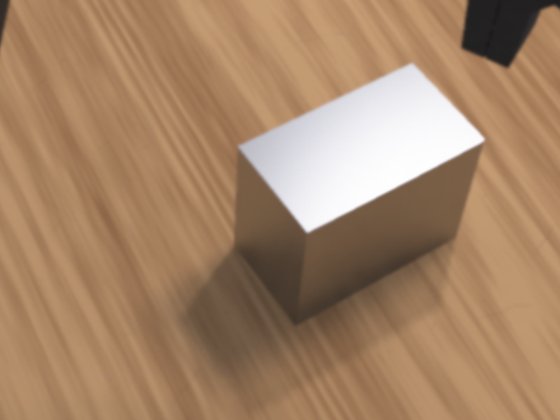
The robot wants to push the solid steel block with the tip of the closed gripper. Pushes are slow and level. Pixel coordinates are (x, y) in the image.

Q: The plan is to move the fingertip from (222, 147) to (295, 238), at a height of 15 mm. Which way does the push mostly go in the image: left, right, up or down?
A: down

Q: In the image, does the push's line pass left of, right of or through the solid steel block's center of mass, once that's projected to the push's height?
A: Left of it

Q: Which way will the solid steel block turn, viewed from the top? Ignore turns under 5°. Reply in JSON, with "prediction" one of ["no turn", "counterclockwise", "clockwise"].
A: {"prediction": "counterclockwise"}
